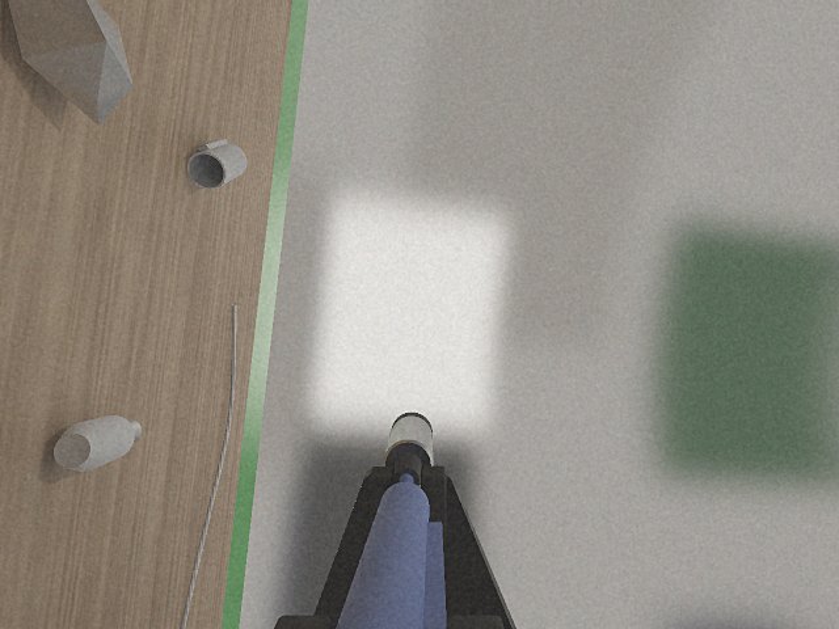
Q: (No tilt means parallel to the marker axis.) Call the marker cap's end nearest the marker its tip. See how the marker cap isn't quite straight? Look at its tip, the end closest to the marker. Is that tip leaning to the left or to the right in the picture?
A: Right
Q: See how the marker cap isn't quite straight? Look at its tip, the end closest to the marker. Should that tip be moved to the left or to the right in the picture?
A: Left
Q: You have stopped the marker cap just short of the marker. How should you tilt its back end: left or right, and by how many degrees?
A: Right, 2°
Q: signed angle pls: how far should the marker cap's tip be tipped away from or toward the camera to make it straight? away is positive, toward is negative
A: -5°
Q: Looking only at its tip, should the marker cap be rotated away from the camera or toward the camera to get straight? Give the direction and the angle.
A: Toward the camera, 5°
